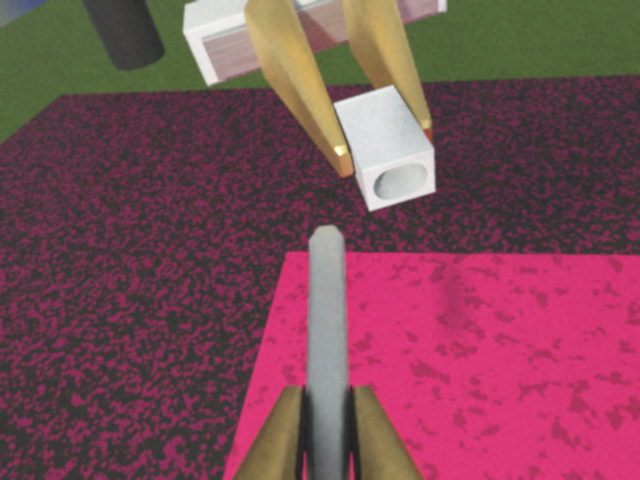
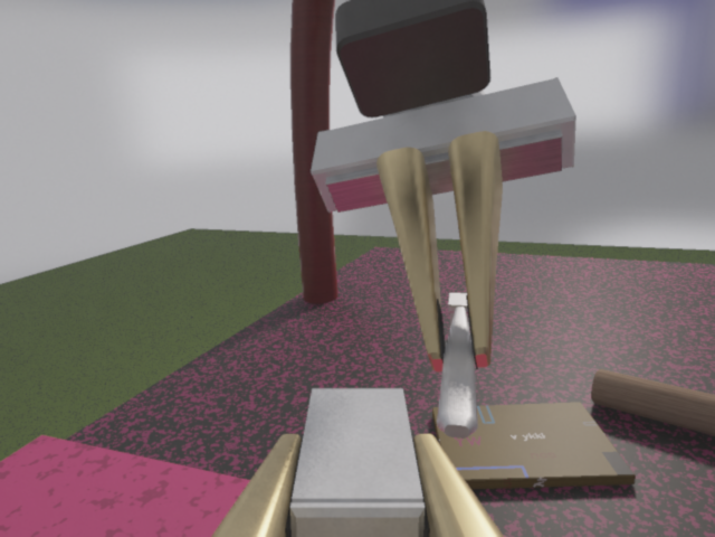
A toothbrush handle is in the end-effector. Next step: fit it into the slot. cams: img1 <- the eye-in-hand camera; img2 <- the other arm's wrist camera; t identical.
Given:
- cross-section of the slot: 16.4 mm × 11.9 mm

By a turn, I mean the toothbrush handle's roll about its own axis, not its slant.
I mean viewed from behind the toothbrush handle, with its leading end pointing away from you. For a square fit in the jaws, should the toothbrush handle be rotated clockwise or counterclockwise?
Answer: Clockwise
